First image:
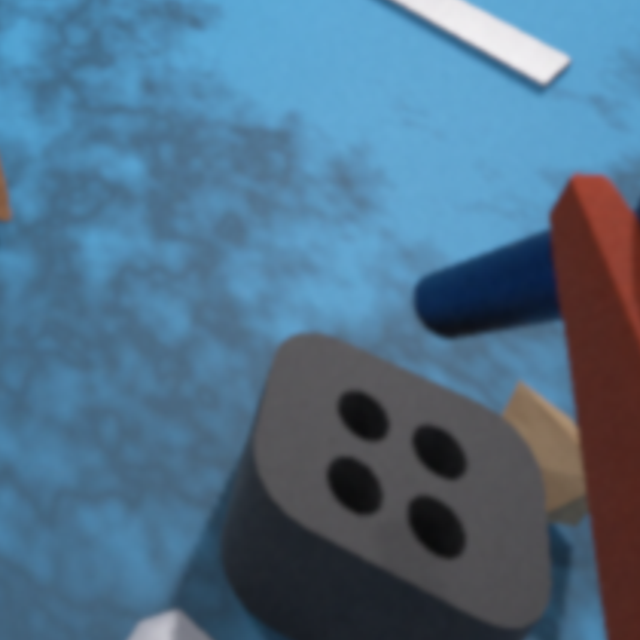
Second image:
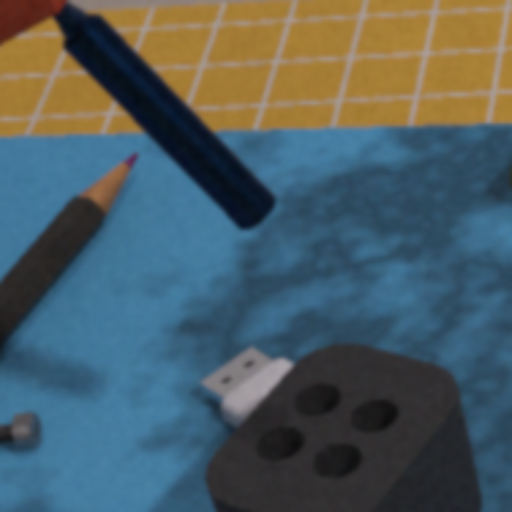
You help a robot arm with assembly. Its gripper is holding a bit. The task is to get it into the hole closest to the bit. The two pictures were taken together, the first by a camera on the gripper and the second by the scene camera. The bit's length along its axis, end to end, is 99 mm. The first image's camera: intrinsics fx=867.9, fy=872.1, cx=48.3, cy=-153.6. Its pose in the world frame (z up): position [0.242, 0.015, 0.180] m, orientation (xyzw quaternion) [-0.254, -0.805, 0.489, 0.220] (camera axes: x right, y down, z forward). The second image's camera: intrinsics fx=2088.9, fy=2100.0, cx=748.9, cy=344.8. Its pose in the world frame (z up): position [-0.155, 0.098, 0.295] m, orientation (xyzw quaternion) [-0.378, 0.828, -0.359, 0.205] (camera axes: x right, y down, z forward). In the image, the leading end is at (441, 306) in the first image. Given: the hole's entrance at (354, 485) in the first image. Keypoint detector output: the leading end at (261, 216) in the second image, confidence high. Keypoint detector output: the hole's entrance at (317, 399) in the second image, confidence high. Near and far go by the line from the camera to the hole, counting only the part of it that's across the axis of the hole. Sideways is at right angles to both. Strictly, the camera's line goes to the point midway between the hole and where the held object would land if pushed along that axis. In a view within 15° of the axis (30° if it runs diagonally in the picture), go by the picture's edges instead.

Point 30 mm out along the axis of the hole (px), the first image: (405, 367)
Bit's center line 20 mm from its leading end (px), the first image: (498, 290)
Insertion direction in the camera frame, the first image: [-0.11, 0.90, 0.42]
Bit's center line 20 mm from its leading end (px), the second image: (181, 133)
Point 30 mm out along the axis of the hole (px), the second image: (283, 278)
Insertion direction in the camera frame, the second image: [0.07, 0.75, 0.66]
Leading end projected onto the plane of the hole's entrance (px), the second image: (313, 402)
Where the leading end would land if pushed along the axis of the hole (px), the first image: (360, 490)
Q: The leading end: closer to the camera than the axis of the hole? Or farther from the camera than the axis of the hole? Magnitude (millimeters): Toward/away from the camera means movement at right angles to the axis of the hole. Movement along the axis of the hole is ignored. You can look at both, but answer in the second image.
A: 0.4 mm closer
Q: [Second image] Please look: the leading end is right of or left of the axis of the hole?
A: Left
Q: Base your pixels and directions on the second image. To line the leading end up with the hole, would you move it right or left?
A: Right
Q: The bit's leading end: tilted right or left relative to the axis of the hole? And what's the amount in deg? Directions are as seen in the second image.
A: 28° right
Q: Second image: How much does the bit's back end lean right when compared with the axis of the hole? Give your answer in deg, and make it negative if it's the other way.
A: -28
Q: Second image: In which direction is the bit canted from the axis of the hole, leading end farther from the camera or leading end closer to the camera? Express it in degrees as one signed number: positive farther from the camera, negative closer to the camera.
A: -19
